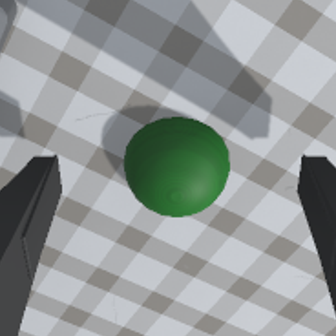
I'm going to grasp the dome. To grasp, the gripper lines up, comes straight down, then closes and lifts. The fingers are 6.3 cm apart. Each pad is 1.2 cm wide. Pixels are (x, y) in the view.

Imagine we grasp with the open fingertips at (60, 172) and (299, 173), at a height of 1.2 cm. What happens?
It slips out of the fingers as they lift.
